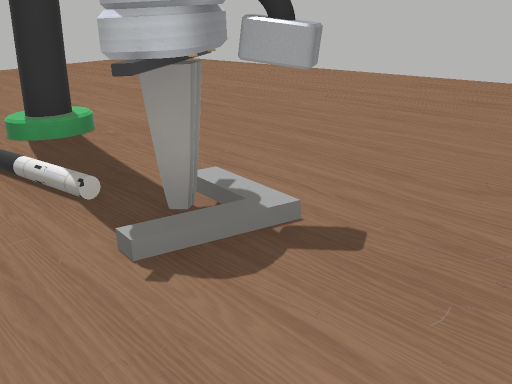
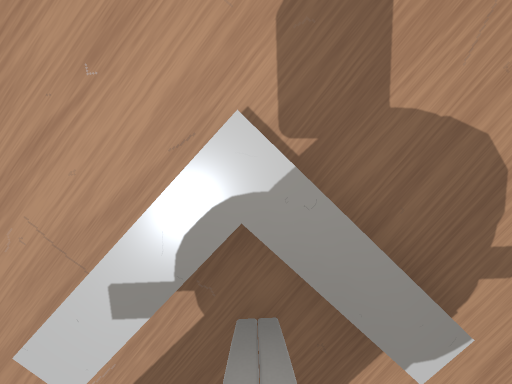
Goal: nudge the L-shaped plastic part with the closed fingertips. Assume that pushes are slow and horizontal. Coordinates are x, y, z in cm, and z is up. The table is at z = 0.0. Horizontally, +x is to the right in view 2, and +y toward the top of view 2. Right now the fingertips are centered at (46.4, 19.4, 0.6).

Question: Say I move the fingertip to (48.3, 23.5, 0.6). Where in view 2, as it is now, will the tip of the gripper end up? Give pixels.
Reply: (316, 211)

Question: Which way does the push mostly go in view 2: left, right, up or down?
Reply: up

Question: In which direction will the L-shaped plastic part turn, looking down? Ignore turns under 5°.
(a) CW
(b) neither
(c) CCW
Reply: c

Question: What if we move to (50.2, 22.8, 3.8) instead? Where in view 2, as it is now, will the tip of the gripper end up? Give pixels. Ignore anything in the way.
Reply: (451, 286)

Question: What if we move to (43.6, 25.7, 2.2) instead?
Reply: (138, 137)

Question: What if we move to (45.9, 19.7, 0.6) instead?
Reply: (243, 323)
